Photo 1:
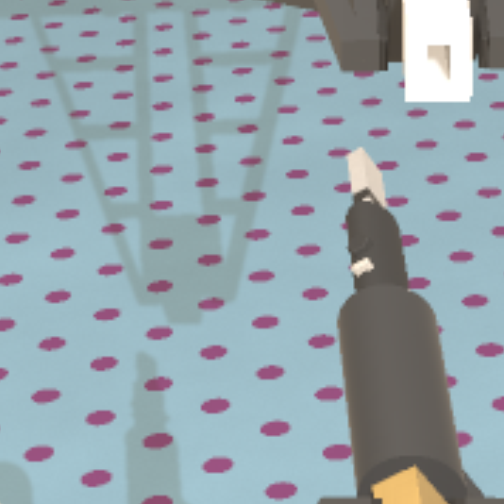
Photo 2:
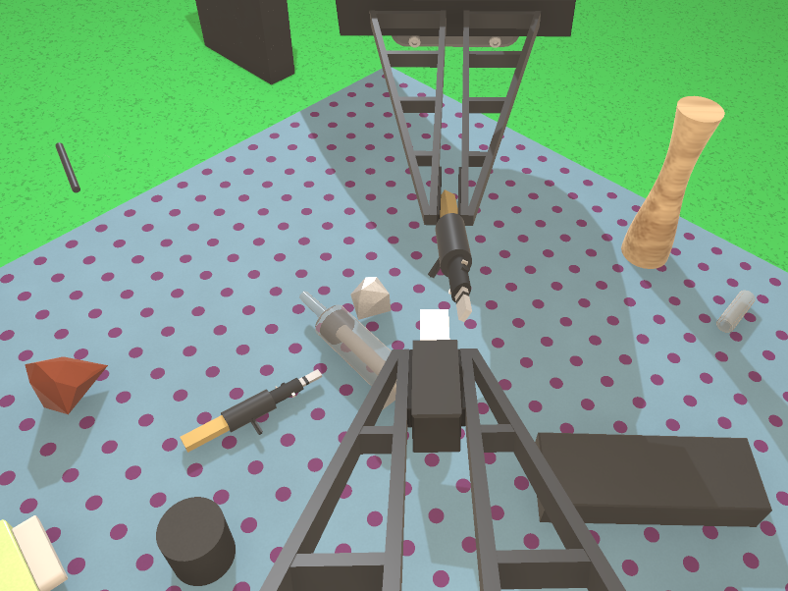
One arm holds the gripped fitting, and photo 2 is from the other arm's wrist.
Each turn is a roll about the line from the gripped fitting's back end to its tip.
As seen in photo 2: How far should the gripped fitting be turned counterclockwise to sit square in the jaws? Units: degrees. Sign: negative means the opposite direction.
+30
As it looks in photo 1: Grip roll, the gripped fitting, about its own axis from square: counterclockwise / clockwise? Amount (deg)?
30° counterclockwise
